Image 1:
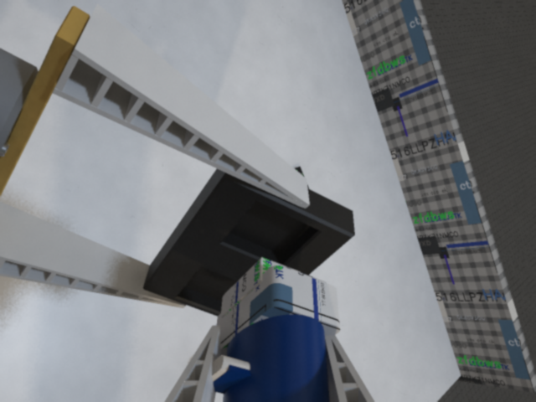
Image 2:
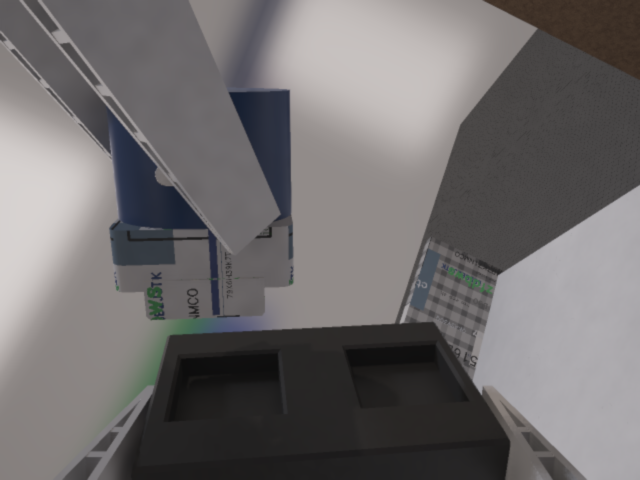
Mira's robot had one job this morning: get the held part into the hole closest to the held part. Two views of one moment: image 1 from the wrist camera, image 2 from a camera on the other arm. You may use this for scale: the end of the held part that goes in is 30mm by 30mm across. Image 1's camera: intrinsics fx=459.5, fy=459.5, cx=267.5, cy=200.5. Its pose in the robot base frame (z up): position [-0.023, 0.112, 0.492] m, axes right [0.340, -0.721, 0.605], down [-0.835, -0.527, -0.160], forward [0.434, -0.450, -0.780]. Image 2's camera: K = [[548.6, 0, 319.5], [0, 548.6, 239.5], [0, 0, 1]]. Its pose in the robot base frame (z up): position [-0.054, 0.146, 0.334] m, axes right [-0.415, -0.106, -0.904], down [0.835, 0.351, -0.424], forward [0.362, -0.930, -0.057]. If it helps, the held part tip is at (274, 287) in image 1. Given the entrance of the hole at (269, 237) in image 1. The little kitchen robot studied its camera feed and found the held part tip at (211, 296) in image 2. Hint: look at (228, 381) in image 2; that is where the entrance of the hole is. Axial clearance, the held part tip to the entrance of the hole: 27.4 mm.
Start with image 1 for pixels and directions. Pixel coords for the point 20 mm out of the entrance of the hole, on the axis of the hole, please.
(266, 274)

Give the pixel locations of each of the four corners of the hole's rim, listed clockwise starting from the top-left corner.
(256, 202), (318, 231), (280, 268), (222, 243)

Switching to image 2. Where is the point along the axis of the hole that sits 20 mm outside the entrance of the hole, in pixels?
(225, 322)

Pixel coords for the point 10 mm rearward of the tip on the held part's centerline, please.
(209, 262)

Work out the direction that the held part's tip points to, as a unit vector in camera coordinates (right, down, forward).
[-0.01, 0.95, 0.30]

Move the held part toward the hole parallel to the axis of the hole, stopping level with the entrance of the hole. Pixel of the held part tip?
(216, 378)

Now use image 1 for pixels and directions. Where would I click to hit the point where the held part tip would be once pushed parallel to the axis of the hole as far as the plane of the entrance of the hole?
(277, 235)

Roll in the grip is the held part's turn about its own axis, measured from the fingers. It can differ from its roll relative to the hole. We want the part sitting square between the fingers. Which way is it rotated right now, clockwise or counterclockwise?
Right now it's rotated clockwise, by 31.6°.

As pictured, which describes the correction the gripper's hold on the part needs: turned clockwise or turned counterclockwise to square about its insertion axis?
It needs to be turned counterclockwise.

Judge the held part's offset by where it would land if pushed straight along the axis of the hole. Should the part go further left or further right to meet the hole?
left

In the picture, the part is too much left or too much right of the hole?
Too much right

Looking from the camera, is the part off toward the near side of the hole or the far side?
Near side

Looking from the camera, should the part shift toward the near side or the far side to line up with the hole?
Far side

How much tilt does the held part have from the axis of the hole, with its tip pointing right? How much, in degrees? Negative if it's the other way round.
-2.9

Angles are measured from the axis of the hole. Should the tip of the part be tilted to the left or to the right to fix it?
The tip should be tilted to the right.

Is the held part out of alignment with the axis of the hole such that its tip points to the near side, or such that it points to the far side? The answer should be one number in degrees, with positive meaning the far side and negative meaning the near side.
-1.6

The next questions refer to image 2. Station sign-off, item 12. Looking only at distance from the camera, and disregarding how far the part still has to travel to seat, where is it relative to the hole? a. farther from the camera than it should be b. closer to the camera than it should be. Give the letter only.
a

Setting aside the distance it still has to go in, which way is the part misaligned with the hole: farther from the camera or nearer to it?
Farther
